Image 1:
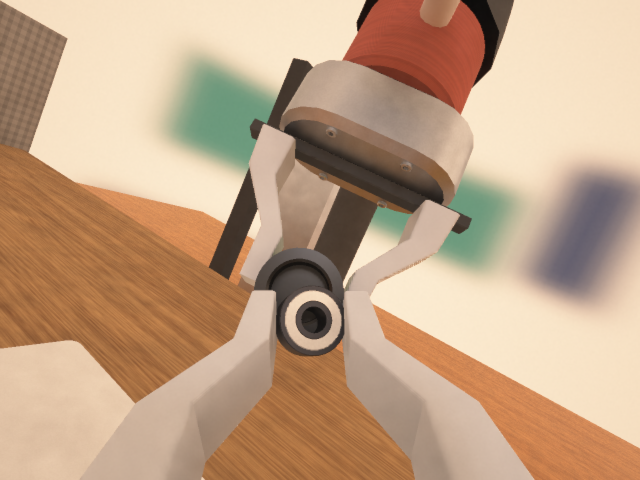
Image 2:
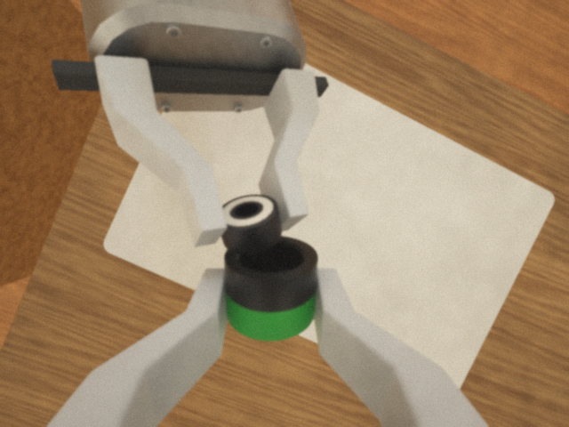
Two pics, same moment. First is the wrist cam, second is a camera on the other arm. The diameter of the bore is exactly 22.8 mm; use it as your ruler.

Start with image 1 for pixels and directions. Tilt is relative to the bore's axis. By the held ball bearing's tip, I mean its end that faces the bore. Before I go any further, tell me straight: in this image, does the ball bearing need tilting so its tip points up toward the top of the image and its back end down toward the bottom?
Yes
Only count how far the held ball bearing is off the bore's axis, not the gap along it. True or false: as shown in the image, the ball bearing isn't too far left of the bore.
True
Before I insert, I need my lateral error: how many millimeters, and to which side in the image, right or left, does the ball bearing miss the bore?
3 mm, right
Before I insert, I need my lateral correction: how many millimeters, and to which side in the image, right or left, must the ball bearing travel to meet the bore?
3 mm, left
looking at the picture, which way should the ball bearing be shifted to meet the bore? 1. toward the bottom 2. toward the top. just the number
2
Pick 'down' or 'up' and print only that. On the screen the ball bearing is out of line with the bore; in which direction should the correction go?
up
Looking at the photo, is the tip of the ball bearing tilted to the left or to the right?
To the left.
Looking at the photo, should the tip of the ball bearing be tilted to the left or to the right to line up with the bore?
To the right.
